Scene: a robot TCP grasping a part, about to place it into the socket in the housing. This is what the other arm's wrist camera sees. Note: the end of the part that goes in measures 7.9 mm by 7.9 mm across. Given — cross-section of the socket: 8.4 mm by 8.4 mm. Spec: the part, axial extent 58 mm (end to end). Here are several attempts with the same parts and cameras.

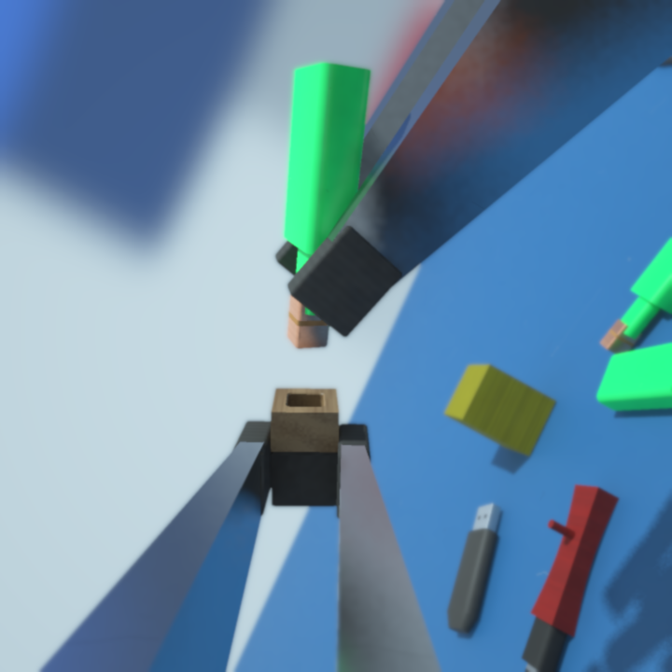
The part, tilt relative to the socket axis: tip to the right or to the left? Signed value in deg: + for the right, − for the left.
-4
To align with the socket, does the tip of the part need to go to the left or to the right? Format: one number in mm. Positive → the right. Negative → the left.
-0.1
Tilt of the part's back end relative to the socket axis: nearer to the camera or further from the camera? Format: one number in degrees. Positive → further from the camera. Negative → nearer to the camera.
-6
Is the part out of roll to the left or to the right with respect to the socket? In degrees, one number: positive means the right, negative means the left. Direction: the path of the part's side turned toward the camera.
+20
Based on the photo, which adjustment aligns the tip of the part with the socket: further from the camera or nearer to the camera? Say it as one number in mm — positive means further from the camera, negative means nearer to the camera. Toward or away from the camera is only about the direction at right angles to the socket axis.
-3.9

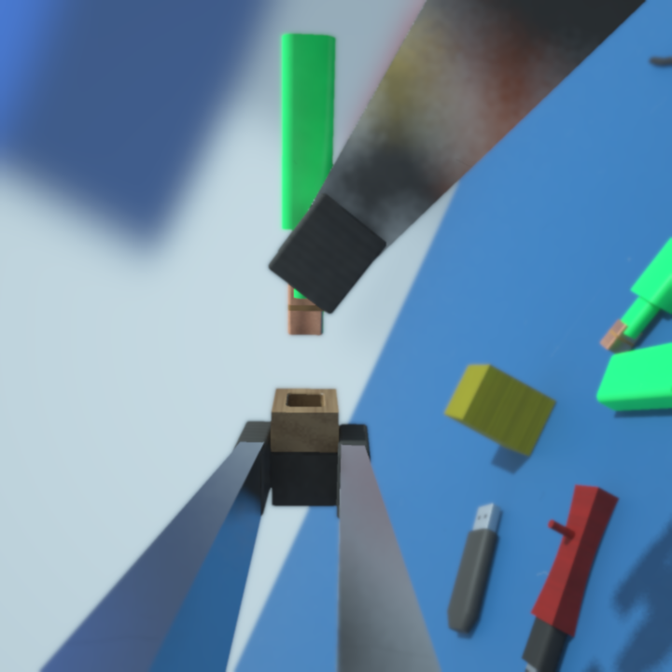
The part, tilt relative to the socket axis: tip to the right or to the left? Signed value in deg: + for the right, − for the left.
0
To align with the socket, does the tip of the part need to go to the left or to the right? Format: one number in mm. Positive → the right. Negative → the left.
+0.2
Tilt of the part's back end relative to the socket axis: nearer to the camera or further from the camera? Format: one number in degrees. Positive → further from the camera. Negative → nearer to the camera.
0
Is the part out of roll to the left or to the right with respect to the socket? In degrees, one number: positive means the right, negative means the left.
0
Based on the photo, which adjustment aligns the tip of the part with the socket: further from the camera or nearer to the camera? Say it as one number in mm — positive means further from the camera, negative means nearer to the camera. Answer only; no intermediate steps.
0.0

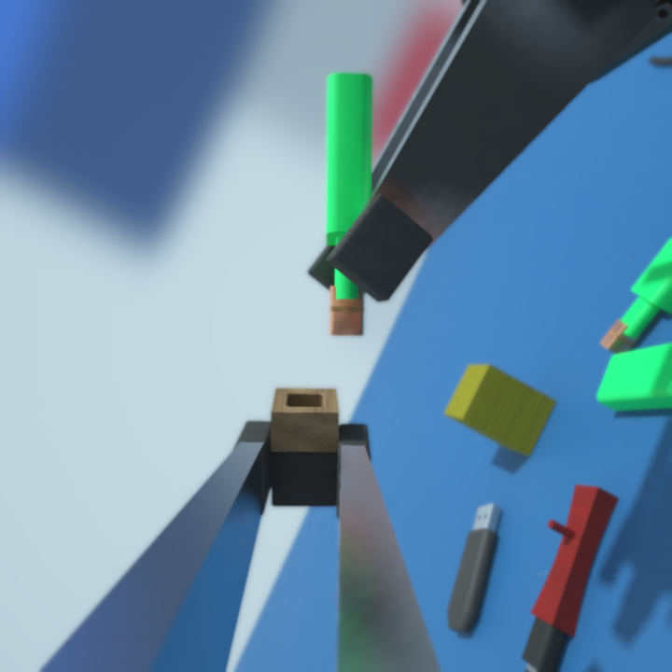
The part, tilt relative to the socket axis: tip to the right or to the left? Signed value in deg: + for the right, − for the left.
+1
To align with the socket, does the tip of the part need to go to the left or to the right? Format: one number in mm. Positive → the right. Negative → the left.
-9.3
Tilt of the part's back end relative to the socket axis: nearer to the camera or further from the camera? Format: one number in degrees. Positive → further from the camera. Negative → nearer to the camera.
+14
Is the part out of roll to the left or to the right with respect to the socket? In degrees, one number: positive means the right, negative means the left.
-1
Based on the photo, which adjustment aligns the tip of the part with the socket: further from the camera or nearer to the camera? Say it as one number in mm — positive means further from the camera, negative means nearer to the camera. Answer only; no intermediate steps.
-6.6

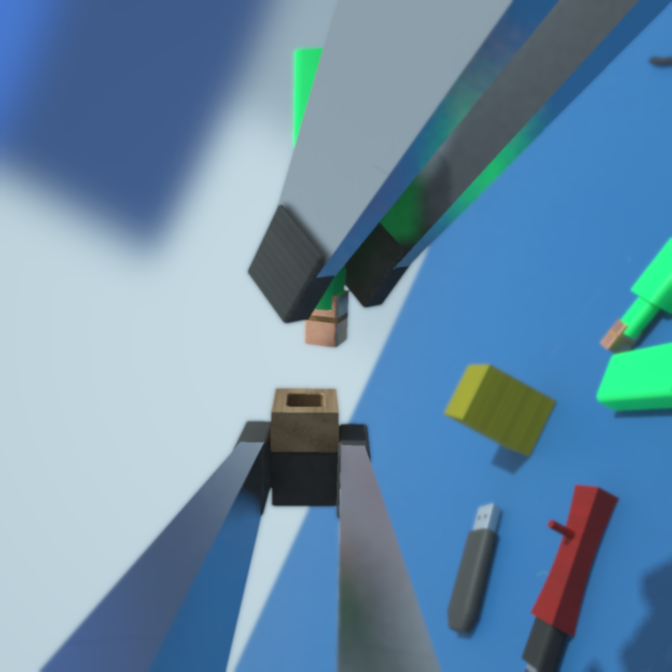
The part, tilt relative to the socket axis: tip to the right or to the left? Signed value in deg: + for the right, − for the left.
0
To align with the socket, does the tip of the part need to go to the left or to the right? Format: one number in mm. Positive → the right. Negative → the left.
-4.5
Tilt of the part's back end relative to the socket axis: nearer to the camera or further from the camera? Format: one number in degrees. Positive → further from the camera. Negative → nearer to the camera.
0
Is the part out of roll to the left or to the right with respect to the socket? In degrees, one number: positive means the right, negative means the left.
-22
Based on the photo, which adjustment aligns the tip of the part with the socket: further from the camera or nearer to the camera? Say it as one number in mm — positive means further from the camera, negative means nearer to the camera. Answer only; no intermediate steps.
+0.5

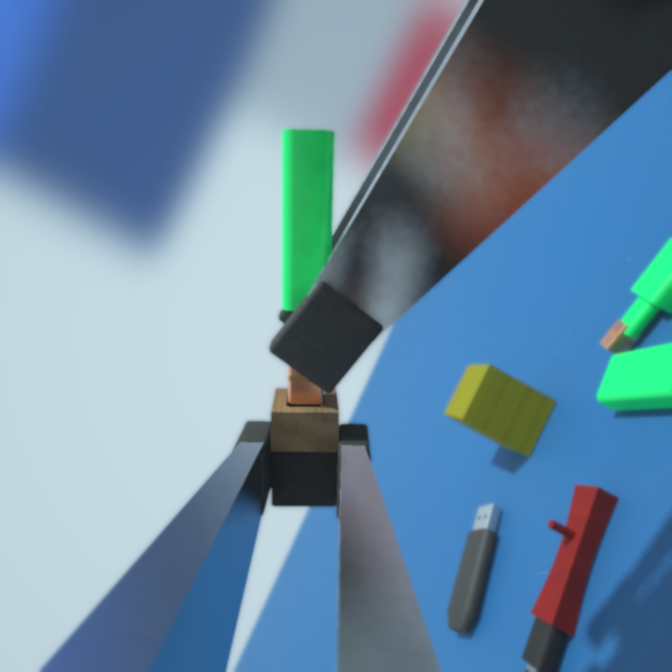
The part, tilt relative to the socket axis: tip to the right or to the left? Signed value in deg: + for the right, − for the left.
0
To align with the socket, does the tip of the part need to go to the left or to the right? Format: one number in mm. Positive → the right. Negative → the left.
0.0
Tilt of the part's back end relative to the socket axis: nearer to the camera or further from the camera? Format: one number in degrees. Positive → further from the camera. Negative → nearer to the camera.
0
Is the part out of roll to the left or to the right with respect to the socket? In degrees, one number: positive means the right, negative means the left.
0
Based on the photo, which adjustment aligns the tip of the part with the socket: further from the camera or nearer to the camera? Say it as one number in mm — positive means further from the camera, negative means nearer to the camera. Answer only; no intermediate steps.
0.0

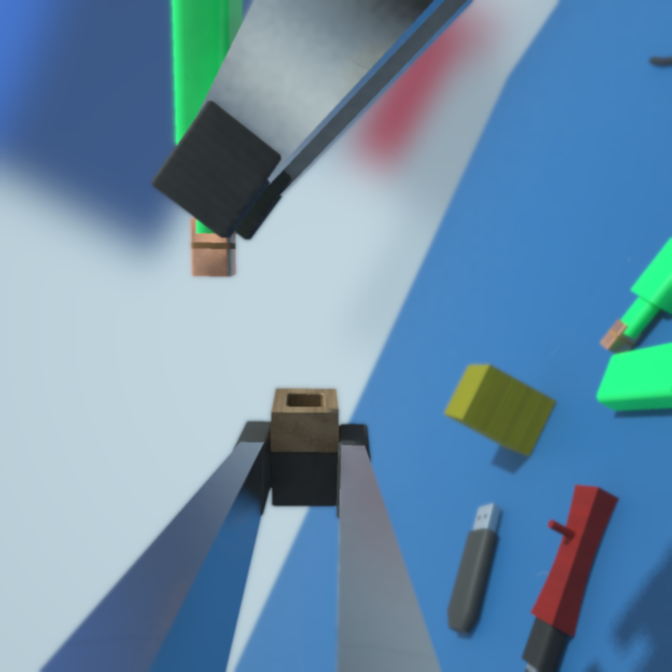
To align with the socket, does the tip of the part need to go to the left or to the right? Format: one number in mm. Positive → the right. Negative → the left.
+19.5
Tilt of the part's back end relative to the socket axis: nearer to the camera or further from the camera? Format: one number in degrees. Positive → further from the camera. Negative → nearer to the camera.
+6
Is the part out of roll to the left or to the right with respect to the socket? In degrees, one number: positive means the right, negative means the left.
-1
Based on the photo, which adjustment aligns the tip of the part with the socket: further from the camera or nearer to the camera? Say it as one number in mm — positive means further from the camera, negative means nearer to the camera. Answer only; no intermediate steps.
+4.1

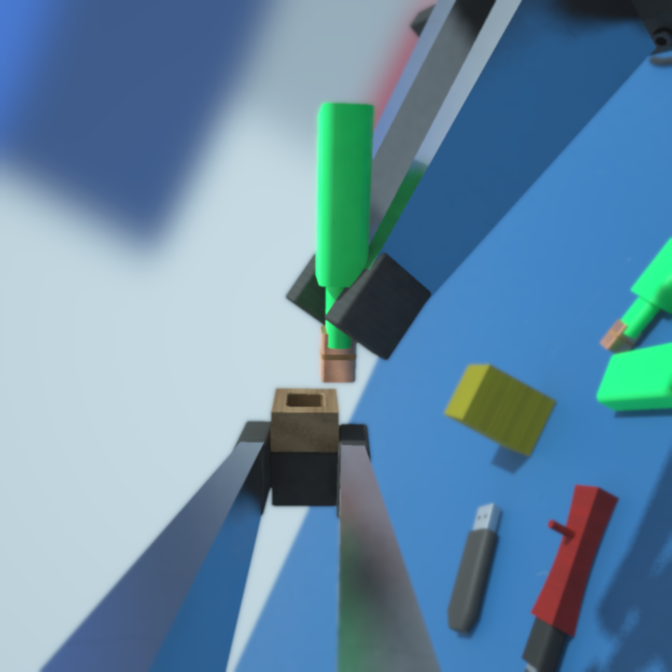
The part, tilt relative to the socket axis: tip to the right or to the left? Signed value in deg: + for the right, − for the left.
0
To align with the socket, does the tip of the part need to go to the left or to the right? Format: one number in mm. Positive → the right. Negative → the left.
-7.2
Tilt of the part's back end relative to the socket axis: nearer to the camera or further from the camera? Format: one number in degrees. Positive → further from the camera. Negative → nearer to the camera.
0
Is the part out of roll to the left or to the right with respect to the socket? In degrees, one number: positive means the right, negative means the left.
+2
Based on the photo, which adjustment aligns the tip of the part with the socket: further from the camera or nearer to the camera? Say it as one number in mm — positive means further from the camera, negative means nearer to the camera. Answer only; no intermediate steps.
-0.9

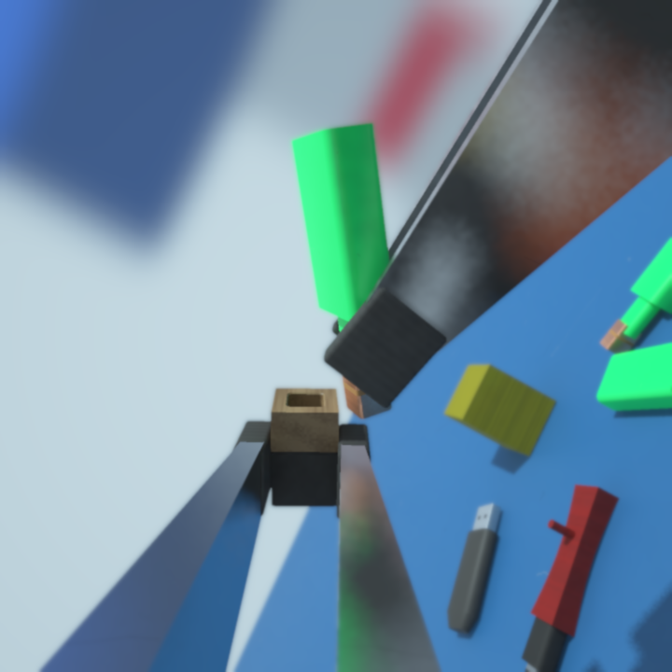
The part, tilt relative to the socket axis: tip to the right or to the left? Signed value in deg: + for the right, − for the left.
+10
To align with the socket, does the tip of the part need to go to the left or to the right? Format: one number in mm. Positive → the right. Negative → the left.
-14.5
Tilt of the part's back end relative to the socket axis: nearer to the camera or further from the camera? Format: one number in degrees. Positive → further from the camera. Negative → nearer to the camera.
-3
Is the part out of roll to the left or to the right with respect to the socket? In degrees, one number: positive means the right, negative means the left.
+22
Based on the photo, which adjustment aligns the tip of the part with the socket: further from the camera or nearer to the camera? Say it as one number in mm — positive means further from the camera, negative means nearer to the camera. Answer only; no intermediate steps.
+6.5
